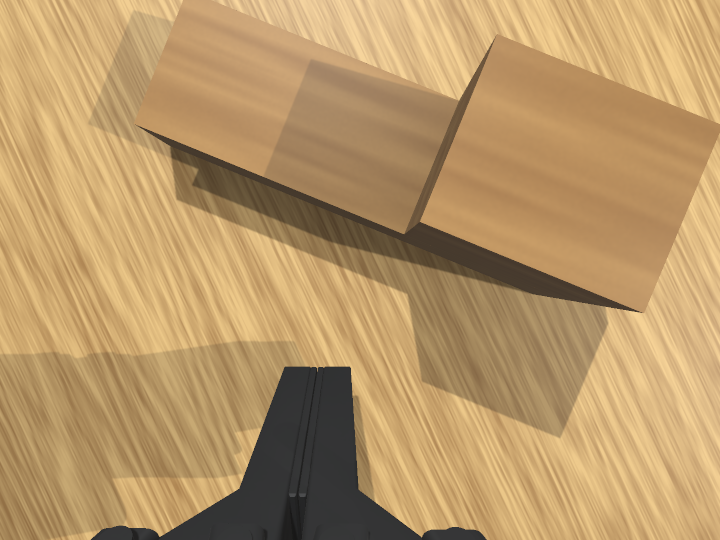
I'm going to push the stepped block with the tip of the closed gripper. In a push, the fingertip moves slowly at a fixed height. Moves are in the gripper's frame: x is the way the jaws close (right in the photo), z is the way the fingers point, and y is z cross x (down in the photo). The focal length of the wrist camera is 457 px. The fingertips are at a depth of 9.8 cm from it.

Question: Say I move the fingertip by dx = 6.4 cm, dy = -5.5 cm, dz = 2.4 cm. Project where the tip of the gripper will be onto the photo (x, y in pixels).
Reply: (616, 116)

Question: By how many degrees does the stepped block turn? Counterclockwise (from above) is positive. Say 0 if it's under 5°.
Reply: 45

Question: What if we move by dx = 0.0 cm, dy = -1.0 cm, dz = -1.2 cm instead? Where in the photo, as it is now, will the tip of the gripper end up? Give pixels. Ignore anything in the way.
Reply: (310, 397)

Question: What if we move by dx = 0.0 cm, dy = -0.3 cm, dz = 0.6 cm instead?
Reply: (321, 368)

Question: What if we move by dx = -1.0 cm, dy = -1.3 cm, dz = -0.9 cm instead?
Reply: (258, 375)
